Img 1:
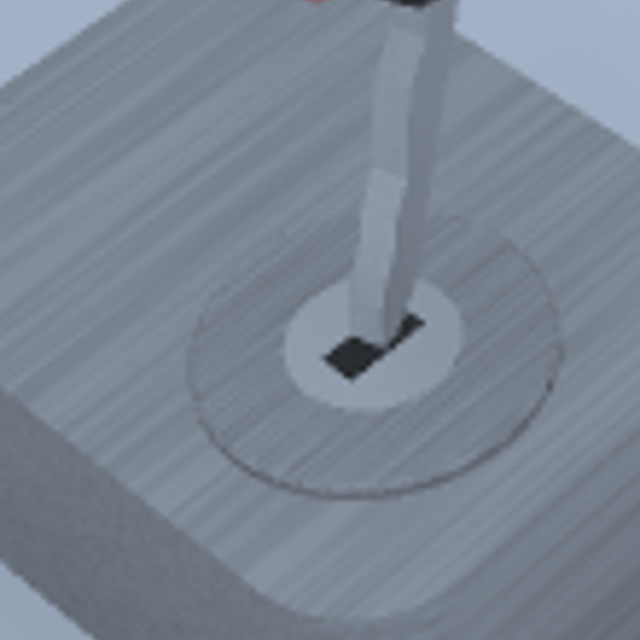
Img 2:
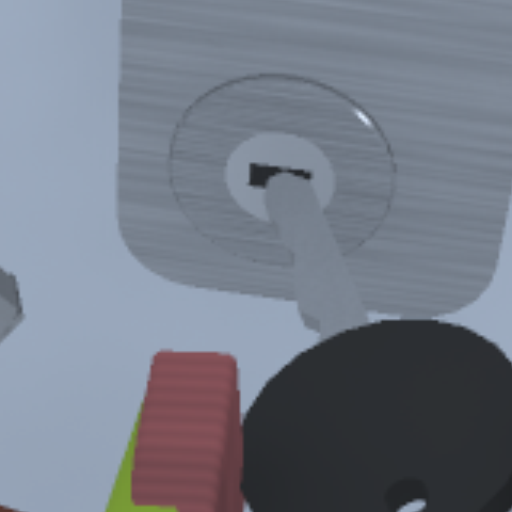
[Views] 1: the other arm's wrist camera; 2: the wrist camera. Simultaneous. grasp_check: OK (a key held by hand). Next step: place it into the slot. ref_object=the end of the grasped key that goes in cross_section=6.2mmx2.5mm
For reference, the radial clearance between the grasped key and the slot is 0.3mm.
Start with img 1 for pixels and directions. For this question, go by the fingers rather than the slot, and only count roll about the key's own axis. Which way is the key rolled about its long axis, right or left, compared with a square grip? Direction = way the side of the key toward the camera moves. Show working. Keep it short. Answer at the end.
Across its tip, its midline runs from [357, 329] to [390, 341]
Square in the fingers, that would run from [360, 327] to [388, 343]
So it's rolled about 15° right
So: right

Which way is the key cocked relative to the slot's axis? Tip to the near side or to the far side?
near side

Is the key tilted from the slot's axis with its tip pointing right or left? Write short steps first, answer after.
Tip at [374, 335]
20 mm back along its center line: [411, 77]
If it were straight, that would be at [326, 125]
The difference has a component of 94.0 px right
At about 15.96 px/mm, that's 94.0 / 15.96 = 5.9 mm
Its rear end leans asin(5.9 / 20) = 17° that way, so its tip points left
So: left

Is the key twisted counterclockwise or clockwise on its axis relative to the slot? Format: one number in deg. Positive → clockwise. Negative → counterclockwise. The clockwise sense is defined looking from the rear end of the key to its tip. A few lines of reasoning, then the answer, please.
Across its tip, its midline runs from [357, 329] to [390, 341]
Matched to the slot, that would run from [361, 326] to [386, 344]
So it's rolled about 21° counterclockwise
So: -21

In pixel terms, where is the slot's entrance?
[373, 341]

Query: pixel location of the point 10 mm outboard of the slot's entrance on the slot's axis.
[350, 240]

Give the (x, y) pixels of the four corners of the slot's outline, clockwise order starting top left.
[320, 359], [394, 301], [425, 323], [351, 382]

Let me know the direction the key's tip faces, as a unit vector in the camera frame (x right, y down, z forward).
[-0.19, 0.81, 0.56]

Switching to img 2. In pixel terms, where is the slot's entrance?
[280, 178]

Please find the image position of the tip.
[280, 182]

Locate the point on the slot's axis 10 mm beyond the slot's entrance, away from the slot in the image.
[267, 233]

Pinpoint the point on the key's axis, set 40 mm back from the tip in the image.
[383, 439]

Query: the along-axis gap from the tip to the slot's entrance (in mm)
0.6 mm

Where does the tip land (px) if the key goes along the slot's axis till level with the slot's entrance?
[280, 179]

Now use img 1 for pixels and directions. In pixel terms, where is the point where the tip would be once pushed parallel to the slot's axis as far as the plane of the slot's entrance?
[375, 341]
